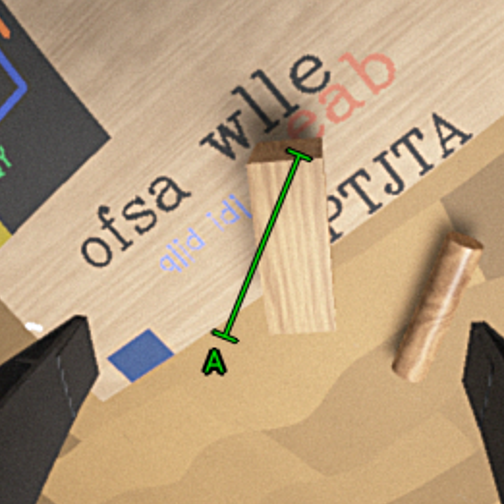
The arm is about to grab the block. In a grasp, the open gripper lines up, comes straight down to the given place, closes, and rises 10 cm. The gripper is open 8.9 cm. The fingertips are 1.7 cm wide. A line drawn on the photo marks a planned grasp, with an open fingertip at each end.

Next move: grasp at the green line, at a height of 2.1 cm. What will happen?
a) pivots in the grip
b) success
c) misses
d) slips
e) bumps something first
e
